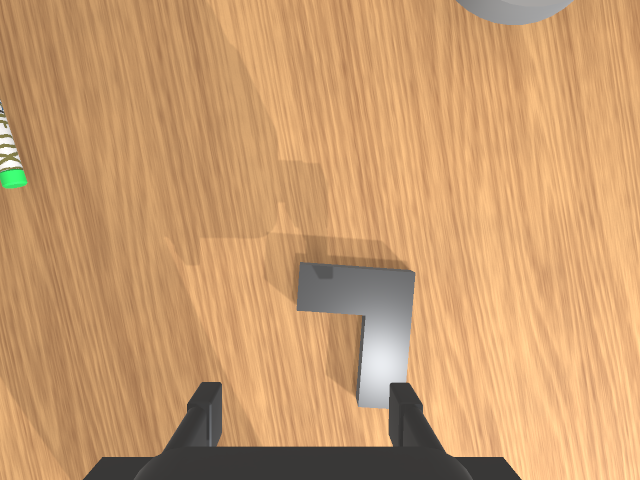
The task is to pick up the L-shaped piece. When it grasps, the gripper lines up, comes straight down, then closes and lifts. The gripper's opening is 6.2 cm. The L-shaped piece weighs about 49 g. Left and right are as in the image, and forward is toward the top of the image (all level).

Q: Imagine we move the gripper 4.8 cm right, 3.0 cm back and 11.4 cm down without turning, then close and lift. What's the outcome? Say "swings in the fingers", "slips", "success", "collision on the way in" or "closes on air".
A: success

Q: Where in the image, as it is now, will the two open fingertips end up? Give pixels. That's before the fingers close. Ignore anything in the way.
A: (334, 375) and (430, 376)

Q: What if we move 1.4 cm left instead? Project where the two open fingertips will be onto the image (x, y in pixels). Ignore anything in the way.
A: (185, 409) and (352, 409)

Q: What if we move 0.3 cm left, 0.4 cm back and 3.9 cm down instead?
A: (233, 379) and (367, 380)

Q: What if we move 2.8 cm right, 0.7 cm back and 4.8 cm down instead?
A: (300, 379) and (427, 380)

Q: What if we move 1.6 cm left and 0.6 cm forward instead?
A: (179, 394) and (346, 395)
